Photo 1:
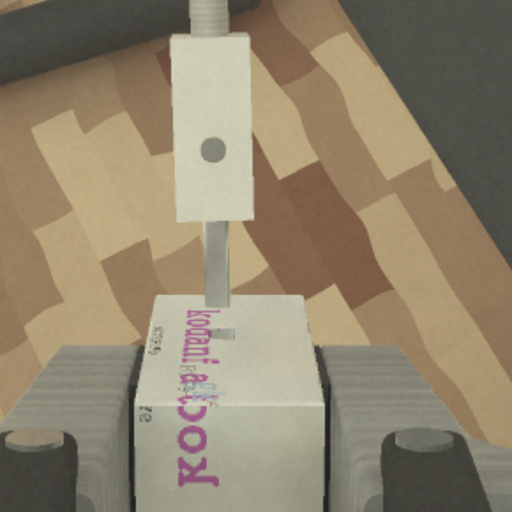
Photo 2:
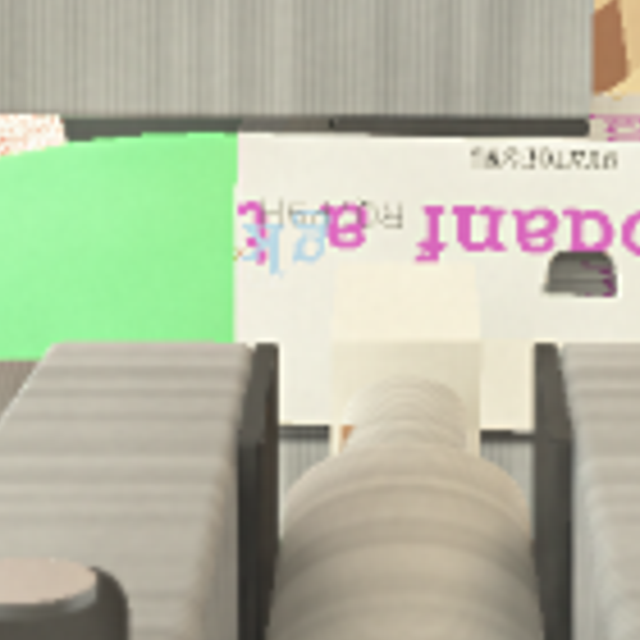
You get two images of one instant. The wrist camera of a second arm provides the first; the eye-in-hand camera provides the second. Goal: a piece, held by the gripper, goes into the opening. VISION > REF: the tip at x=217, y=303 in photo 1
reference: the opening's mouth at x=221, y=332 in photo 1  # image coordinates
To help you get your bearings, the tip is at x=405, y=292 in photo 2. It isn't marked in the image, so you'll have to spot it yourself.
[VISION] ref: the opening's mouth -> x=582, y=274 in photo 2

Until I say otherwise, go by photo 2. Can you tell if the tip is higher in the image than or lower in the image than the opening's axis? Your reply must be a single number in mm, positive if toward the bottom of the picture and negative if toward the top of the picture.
-0.5

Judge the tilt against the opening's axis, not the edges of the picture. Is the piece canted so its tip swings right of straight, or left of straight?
Left

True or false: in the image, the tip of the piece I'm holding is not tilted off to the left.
False

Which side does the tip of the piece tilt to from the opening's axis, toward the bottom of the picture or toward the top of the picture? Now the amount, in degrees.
2° down

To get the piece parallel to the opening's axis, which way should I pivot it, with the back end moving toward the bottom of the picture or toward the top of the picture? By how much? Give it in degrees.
2° down

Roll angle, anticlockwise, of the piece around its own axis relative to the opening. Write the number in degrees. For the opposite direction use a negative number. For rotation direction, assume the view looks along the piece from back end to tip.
1

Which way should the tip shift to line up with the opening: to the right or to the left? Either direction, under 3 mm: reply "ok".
right
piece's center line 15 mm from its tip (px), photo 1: x=213, y=159
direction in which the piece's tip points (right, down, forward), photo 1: [0.03, 0.98, 0.19]
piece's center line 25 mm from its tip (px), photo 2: x=405, y=400
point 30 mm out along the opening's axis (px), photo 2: x=592, y=413
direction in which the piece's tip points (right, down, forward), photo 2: [0.00, -0.12, 0.99]
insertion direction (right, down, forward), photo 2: [0.03, -0.15, 0.99]
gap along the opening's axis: 6.7 mm
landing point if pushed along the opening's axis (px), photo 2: x=409, y=265
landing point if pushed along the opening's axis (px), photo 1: x=217, y=364

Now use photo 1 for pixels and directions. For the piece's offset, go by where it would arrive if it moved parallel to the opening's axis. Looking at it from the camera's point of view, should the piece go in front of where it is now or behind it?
behind

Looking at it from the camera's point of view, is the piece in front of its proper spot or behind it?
front
